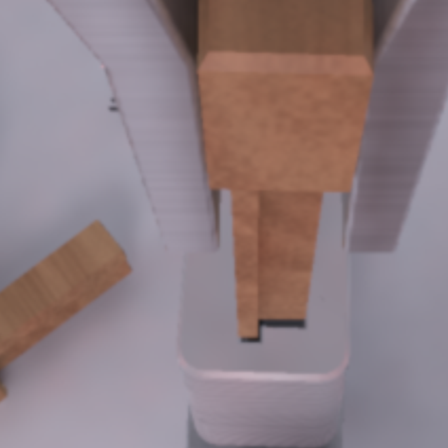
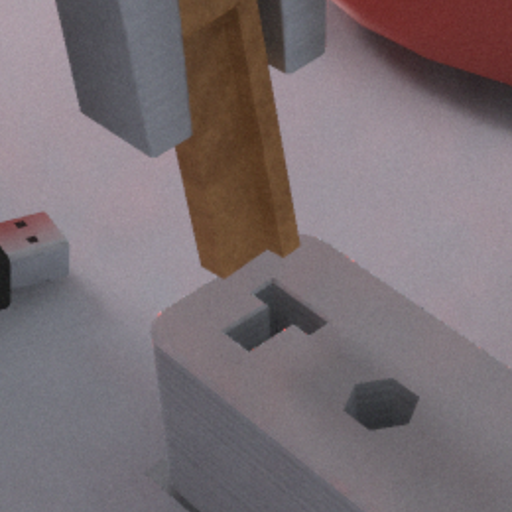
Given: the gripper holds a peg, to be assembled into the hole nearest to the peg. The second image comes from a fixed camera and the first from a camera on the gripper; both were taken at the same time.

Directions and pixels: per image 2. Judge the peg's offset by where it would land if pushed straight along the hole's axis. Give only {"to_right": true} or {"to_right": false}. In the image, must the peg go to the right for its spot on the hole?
{"to_right": true}
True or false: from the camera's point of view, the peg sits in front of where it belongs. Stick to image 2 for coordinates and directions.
False
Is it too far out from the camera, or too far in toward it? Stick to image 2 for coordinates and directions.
Too far out from the camera, 3.7 mm.
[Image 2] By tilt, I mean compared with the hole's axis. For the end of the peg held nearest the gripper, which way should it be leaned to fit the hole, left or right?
right
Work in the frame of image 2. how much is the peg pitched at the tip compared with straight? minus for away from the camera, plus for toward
+3°
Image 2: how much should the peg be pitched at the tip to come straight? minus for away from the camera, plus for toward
-3°
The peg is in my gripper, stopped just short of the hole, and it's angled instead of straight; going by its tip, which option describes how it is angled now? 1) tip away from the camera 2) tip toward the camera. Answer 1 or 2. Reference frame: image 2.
2
